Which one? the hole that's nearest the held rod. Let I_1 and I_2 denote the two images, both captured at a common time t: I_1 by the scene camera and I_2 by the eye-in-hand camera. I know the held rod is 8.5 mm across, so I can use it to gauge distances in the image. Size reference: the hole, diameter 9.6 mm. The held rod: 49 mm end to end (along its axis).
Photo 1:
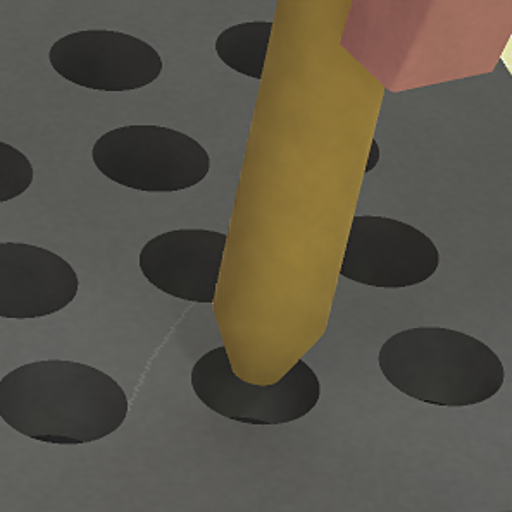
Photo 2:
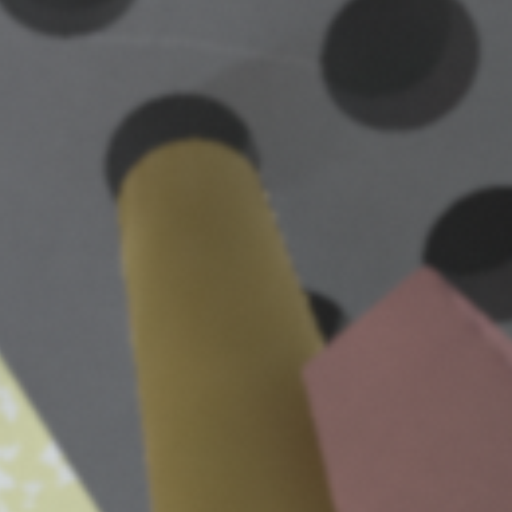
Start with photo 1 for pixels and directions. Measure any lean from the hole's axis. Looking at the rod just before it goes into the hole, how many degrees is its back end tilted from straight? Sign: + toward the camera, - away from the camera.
-3°
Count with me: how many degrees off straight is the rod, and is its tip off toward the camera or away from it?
3 degrees, toward the camera.
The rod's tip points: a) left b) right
a
